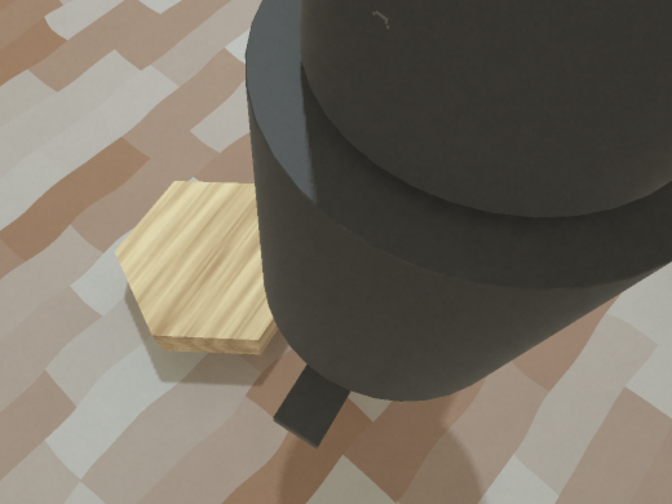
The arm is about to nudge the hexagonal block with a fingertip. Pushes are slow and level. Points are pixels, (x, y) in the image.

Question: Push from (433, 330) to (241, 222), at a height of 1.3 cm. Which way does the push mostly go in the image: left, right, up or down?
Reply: left

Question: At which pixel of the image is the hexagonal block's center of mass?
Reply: (216, 266)

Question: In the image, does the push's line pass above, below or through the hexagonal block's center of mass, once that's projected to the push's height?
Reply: Above it

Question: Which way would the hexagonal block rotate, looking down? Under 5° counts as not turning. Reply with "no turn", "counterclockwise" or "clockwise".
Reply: counterclockwise
